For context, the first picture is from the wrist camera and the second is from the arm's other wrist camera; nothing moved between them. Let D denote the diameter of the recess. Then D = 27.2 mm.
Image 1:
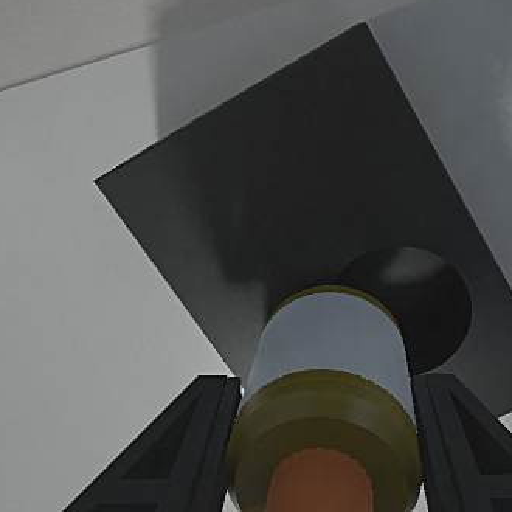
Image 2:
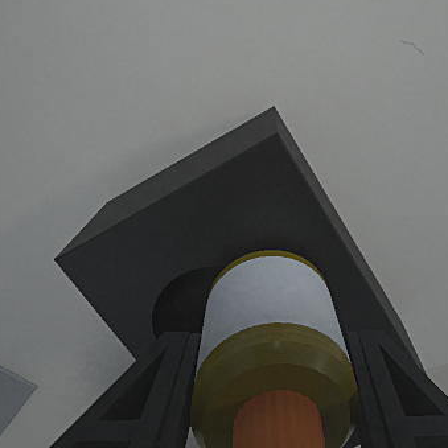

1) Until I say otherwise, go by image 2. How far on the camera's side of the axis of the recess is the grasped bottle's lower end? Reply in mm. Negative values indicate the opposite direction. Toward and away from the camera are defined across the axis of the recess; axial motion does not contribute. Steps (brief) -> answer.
Image 2: leading end at [268, 299], recess at [214, 321]
Image 1: leading end at [332, 343], recess at [397, 314]
Let g be the gap along the axis, d the offset away from image 2's camera, and s the offset to the right in image 2
s ≈ 11.3 mm
In image 2 it looks -5.7 mm out along the axis: 0.63 g + 0.78 d - 0.07 s = -5.7
In image 1 it looks 2.9 mm out along the axis: 0.55 g - 0.8 d - 0.24 s = 2.9
Solving: g = 0.5 mm, d = -6.7 mm
Answer: 6.7
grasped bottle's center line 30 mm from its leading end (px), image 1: [320, 496]
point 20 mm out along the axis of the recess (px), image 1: [413, 395]
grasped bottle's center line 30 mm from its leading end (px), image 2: [277, 430]
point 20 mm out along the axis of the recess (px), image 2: [200, 401]
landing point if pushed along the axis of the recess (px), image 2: [268, 297]
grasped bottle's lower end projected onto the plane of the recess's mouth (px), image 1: [333, 341]
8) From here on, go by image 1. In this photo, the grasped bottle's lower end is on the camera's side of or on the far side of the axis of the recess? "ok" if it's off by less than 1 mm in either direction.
far side
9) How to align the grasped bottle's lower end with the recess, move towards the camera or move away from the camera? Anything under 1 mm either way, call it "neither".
towards
